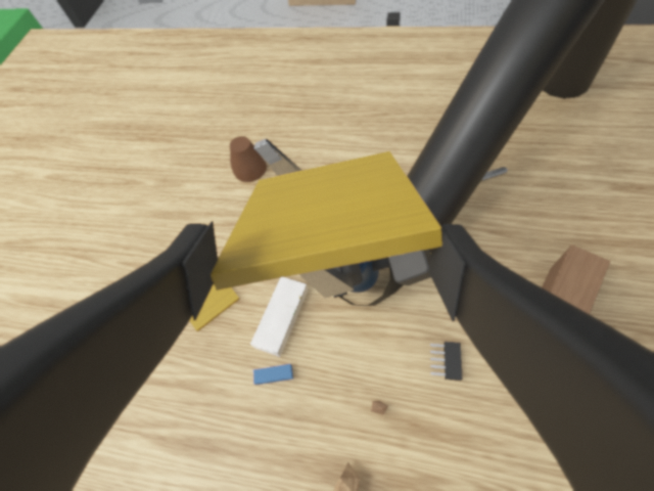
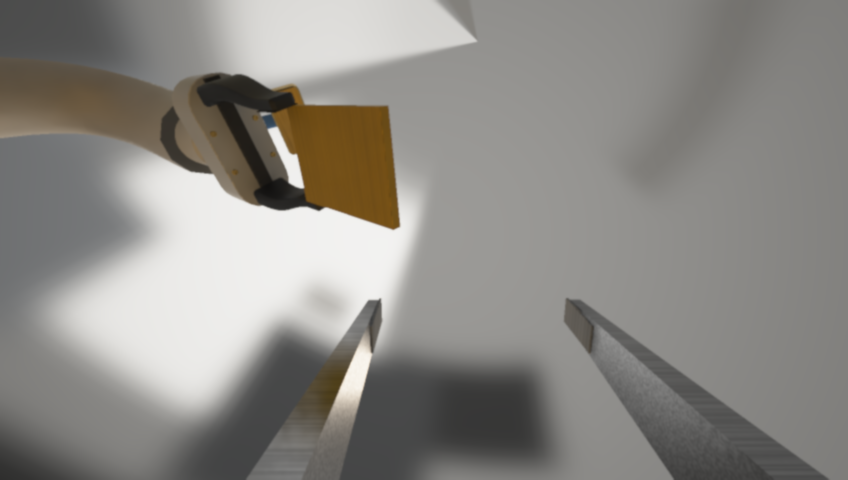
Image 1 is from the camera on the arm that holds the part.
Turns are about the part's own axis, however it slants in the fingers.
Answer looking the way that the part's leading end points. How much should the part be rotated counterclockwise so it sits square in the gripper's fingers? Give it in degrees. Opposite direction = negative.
-12.9
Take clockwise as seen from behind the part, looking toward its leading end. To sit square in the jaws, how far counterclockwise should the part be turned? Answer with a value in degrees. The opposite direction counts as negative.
-12.9
